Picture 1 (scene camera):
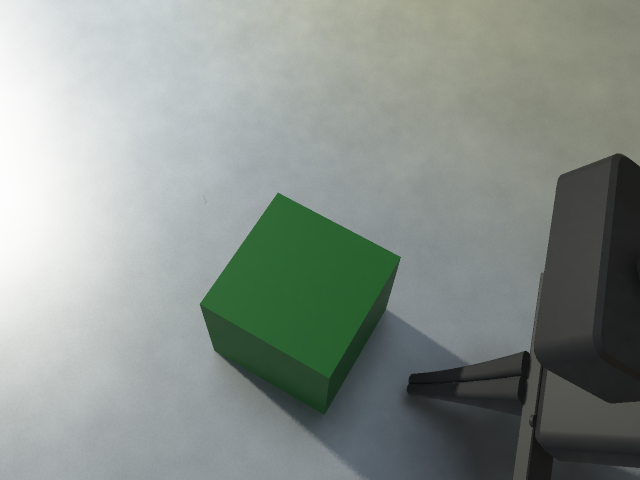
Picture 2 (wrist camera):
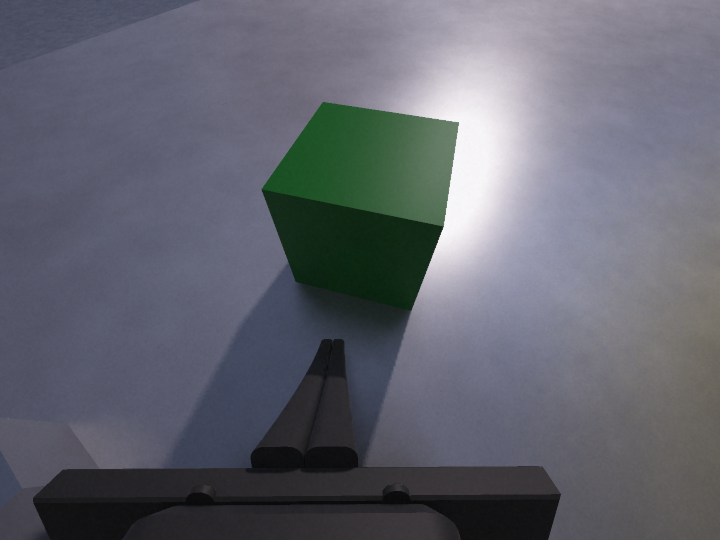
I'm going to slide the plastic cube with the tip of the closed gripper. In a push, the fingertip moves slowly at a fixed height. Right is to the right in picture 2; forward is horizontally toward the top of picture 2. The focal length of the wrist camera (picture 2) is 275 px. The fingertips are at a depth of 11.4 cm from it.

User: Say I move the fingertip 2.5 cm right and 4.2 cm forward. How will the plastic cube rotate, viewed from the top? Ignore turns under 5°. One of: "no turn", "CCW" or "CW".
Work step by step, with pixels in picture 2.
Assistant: The push goes from (333, 342) to (388, 260).
In picture 2, it goes mostly up.
The center of mass is at (368, 210). Projected to the push's height, it's at (367, 240).
The push's line passes right of the center of mass.
Pushing up, right of the center of mass, turns it counterclockwise.
Answer: CCW
